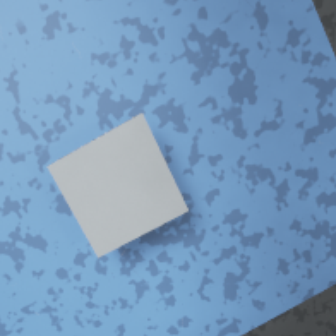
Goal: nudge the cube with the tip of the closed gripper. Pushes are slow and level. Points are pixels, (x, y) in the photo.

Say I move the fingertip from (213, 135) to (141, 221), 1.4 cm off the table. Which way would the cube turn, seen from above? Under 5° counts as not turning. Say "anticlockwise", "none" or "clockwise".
clockwise
